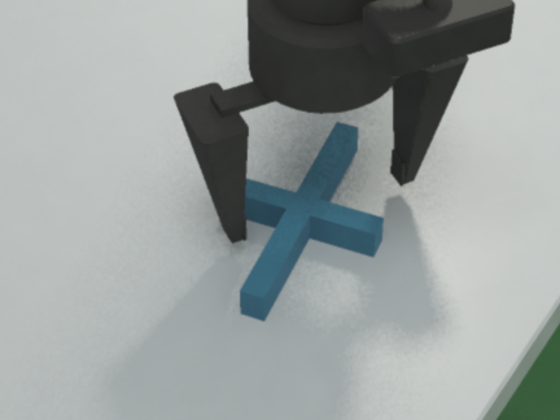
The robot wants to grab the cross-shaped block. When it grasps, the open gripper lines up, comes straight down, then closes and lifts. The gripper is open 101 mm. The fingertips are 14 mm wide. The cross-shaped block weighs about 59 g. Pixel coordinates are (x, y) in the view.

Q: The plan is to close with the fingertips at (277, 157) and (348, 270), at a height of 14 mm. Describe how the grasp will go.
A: It's held firmly, and lifts cleanly.
